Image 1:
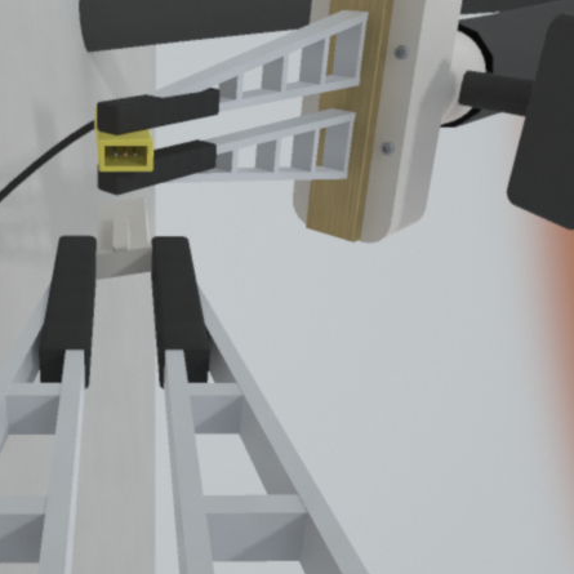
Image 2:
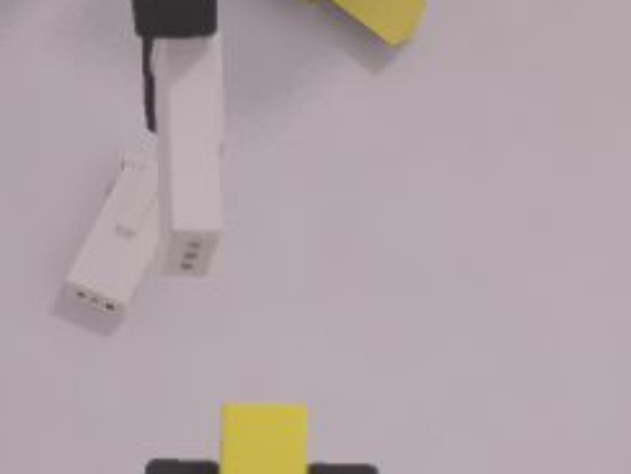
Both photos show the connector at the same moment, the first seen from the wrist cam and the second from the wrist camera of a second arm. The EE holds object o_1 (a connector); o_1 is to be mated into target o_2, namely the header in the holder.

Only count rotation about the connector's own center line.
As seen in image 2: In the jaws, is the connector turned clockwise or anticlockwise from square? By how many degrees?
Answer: 10° clockwise

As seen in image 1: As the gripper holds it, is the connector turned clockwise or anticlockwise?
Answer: Anticlockwise

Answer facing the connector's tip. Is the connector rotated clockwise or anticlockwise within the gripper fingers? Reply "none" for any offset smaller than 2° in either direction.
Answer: Clockwise

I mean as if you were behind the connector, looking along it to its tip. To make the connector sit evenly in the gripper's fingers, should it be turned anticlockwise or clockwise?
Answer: Clockwise
